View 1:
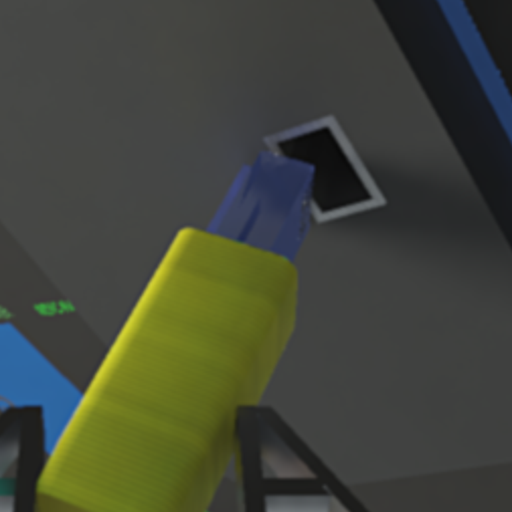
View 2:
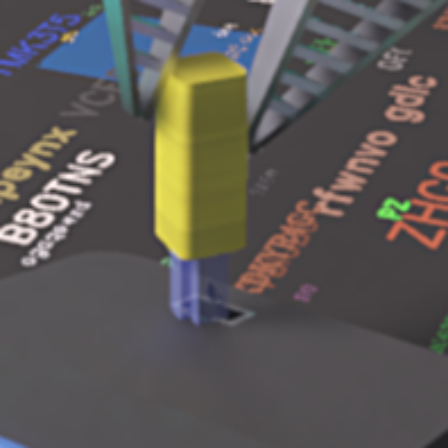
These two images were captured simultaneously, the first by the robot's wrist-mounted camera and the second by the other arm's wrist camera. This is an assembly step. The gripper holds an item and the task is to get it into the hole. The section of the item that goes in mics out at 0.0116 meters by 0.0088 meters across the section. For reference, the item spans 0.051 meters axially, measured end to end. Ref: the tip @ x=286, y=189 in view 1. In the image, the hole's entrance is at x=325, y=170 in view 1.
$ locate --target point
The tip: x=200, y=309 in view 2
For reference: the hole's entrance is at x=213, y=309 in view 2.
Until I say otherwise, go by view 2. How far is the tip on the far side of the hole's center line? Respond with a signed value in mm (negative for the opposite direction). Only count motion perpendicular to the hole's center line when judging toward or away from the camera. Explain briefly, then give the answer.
View 2: tip at x=200, y=309, hole at x=213, y=309
View 1: tip at x=286, y=189, hole at x=325, y=170
Let g be the gap along the axis, d the offset away from view 2's camera, and s the offset to the right in view 2
s ≈ -2.5 mm
In view 2 it looks -0.3 mm out along the axis: 0.94 g + 0.34 d = -0.3
In view 1 it looks 3.3 mm out along the axis: 0.66 g - 0.7 d + 0.29 s = 3.3
Solving: g = 1.3 mm, d = -4.5 mm
=> -4.5
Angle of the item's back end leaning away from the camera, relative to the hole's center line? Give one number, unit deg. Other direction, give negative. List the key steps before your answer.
If it were straight, the item would be seen about 70° from end-on
It's seen about 60° from end-on
Its back end leans 70 - 60 = 10° closer to the camera, so its tip points farther from the camera
=> -10
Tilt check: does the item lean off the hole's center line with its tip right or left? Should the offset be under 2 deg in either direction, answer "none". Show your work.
Tip at x=200, y=309
50 mm back along its center line: x=201, y=74
If it were straight, that would be at x=231, y=63
The difference has a component of 27.1 px left
At about 5.21 px/mm, that's 27.1 / 5.21 = 5.2 mm
Its back end leans asin(5.2 / 50) = 6° that way, so its tip points right
=> right
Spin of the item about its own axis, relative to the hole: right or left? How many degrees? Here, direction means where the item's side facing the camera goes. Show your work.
Across its tip, its midline runs from x=180, y=313 to x=220, y=304
Matched to the hole, that would run from x=188, y=318 to x=212, y=299
So it's rolled about 32° left
=> 32 deg left
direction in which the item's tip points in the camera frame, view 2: [0.00, 0.96, 0.30]
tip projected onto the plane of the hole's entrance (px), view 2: x=199, y=315
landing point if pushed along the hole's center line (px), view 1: x=288, y=182
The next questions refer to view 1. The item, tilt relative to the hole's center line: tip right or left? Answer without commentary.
right
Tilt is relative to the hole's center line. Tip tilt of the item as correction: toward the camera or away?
As correction, the tip should be tilted 8° away from the camera.
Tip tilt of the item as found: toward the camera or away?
As found, the tip is tilted 8° toward the camera.
